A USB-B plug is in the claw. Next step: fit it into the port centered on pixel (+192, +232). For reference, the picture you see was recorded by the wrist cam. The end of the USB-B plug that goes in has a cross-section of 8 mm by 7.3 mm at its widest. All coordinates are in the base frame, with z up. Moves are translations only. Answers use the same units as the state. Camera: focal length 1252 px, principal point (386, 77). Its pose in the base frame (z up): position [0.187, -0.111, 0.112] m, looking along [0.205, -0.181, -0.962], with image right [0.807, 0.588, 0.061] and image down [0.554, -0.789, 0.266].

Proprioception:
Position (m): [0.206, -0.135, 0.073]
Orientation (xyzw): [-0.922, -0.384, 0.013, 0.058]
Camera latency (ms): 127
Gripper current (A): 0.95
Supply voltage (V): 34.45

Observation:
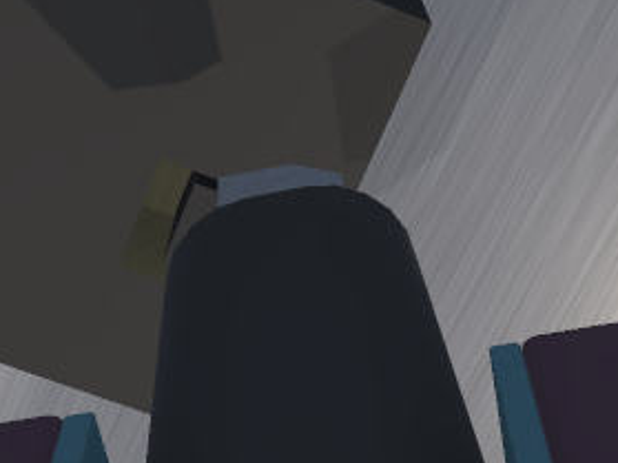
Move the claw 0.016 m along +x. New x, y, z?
[0.222, -0.135, 0.073]
